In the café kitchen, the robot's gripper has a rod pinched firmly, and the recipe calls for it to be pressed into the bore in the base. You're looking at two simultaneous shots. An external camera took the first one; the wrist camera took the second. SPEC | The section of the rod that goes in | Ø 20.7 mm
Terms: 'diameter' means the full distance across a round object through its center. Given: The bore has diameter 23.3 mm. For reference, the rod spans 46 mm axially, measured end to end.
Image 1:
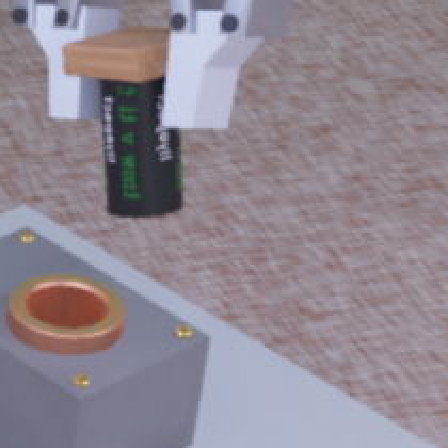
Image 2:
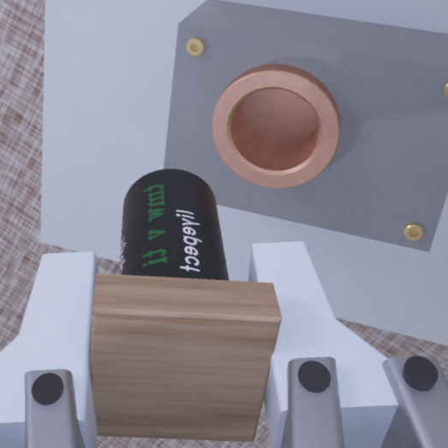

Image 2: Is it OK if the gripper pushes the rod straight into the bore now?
No. Swing the rod's back end 18° left, pivoting on its tip. Shift the rod 15.4 mm right and 11.3 mm closer to the camera. Then guide it straight in.
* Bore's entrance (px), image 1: (66, 304)
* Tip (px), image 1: (145, 208)
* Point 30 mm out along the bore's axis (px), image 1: (77, 212)
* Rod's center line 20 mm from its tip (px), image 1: (141, 135)
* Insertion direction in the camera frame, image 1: [-0.02, 0.79, 0.62]
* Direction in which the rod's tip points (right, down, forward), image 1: [0.11, 0.92, 0.37]
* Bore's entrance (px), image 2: (273, 132)
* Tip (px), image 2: (169, 208)
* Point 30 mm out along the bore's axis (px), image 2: (258, 181)
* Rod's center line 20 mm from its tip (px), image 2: (173, 268)
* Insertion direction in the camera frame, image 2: [0.28, -0.34, 0.90]
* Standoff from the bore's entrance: 37.1 mm
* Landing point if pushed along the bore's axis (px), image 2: (205, 144)
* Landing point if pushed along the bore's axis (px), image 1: (129, 322)
